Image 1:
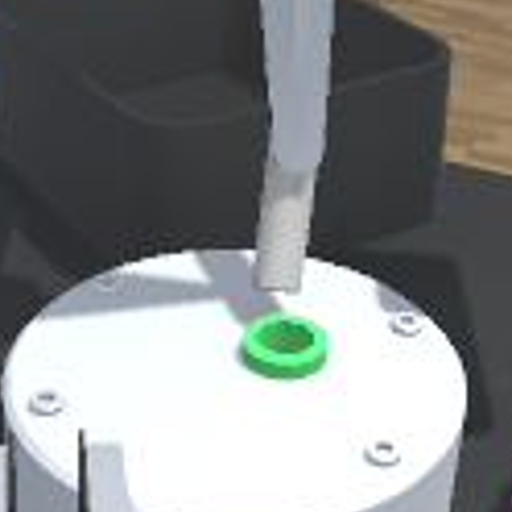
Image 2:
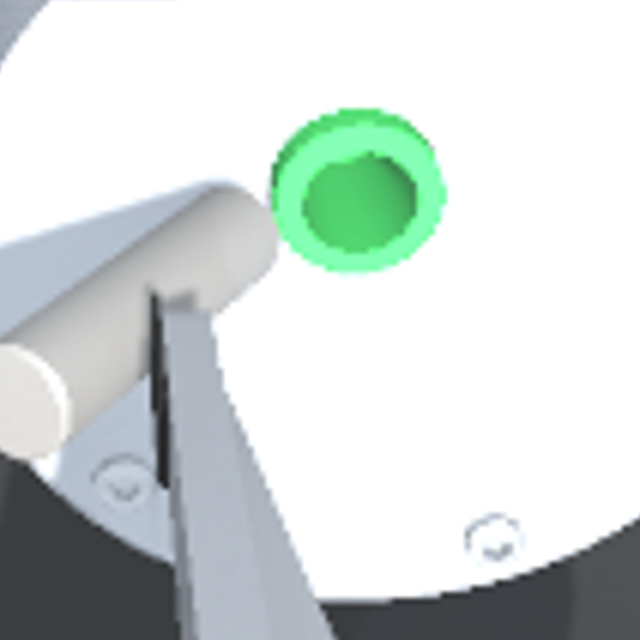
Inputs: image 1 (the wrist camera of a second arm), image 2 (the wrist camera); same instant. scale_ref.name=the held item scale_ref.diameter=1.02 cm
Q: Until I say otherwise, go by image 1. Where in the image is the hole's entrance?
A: (285, 337)
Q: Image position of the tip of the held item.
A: (275, 290)
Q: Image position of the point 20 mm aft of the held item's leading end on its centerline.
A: (288, 192)
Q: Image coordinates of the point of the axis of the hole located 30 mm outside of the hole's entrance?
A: (291, 202)
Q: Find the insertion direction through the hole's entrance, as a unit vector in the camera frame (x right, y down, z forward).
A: [0.07, 0.85, 0.52]
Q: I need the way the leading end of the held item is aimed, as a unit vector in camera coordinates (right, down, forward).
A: [-0.13, 0.99, 0.03]
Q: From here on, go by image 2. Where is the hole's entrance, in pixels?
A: (360, 203)
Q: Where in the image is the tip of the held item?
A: (235, 233)
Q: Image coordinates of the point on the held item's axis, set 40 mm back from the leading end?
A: (24, 396)
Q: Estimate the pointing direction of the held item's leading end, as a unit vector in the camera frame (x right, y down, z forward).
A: [0.52, -0.26, 0.81]
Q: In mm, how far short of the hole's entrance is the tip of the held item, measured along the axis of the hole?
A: 3 mm
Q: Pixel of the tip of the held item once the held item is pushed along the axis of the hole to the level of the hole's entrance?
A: (232, 219)
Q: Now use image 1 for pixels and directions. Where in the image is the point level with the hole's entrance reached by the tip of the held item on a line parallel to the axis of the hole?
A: (274, 302)
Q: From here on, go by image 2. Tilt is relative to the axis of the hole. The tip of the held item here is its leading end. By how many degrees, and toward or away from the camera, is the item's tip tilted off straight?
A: 16.5 degrees, away from the camera.
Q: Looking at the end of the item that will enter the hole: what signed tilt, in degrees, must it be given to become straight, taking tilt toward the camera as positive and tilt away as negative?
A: 16.5°
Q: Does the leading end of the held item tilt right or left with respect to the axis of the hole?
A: right
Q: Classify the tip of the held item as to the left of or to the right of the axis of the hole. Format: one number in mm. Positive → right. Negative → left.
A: -13
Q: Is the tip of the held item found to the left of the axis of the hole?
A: yes
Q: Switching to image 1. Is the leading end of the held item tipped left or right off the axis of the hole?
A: left
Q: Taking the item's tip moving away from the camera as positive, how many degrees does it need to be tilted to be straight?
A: 31.4°
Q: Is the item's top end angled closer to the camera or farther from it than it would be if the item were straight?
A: It's angled farther from the camera.
